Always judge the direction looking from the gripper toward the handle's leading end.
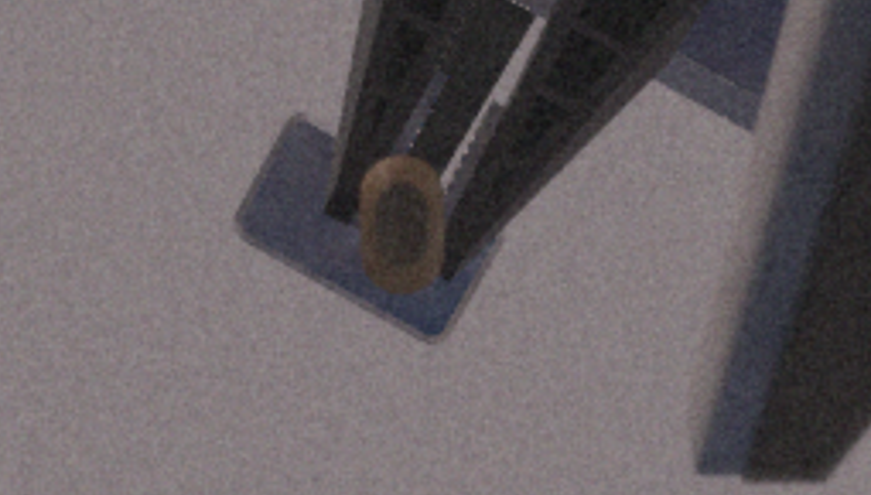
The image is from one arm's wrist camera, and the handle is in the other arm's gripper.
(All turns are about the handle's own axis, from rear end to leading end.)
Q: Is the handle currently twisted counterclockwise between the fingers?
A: No

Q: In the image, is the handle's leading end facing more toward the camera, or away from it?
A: Toward
